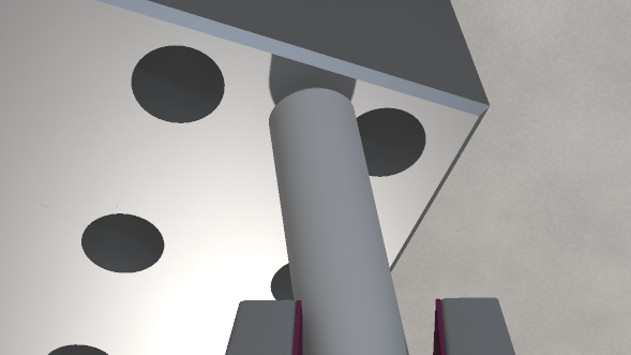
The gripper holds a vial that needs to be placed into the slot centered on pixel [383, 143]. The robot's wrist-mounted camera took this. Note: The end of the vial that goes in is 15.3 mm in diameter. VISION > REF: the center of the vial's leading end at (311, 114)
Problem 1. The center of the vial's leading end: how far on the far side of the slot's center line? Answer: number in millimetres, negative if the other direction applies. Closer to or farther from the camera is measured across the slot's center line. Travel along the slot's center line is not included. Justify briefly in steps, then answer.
Tip at (311, 114), slot at (383, 143)
Gap along the axis ≈ 3.0 mm
Pushed straight in, it lands at (310, 105)
Its miss has a component of 49.1 px nearer to the camera
Scale that way ≈ 4.44 px/mm
Offset = 49.1 / 4.44 = 11.1 mm
Answer: -11.1
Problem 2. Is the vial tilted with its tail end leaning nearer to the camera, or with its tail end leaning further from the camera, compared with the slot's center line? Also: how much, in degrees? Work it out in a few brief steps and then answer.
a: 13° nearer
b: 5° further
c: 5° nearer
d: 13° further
Tip at (311, 114)
30 mm back along its center line: (337, 255)
If it were straight, that would be at (323, 228)
The difference has a component of 32.4 px further from the camera
At about 4.77 px/mm, that's 32.4 / 4.77 = 6.8 mm
Its tail end leans asin(6.8 / 30) = 13° that way, so its tip points nearer to the camera
Answer: d
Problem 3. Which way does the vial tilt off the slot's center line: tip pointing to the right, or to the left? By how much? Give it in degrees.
left, 2°
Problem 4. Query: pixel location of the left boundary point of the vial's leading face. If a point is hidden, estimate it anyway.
(273, 122)
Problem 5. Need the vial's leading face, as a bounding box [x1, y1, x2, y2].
[272, 87, 349, 140]
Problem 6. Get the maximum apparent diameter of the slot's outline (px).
85 px
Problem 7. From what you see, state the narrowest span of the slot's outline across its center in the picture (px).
67 px
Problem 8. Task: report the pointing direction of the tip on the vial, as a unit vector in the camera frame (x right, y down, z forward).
[-0.16, -0.78, 0.61]
